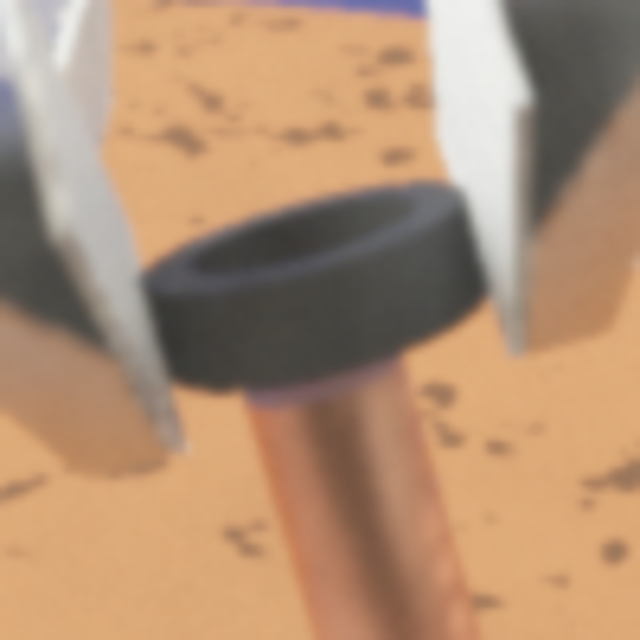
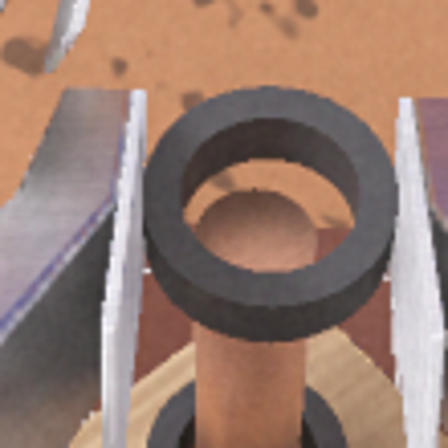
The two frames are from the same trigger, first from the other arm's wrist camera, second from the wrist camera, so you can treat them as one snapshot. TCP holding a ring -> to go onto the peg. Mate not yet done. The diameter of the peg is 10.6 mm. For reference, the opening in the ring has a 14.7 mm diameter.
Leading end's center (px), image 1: (329, 333)
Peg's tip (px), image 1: (323, 376)
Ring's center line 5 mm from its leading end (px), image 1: (307, 258)
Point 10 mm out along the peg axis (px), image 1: (280, 226)
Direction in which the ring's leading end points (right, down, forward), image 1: [0.26, 0.95, 0.17]
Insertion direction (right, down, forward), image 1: [0.26, 0.95, 0.17]
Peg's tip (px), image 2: (255, 241)
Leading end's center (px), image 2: (268, 233)
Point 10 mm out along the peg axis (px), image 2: (257, 178)
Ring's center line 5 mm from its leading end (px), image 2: (269, 203)
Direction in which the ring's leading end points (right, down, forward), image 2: [-0.02, 0.48, 0.87]
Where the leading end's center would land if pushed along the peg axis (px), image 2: (267, 250)
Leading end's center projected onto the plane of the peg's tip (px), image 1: (340, 375)

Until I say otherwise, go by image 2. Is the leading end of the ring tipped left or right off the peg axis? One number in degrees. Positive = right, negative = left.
0

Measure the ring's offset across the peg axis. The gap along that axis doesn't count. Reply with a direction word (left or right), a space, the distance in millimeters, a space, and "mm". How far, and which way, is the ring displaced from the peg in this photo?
right 1.1 mm

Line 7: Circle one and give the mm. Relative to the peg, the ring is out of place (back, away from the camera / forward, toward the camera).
Forward, toward the camera, 0.9 mm

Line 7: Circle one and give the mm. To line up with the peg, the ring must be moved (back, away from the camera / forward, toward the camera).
Back, away from the camera, 0.9 mm

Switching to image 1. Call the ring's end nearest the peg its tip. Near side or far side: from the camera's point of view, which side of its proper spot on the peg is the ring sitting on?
Near side

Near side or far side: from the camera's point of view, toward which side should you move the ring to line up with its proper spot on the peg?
Far side
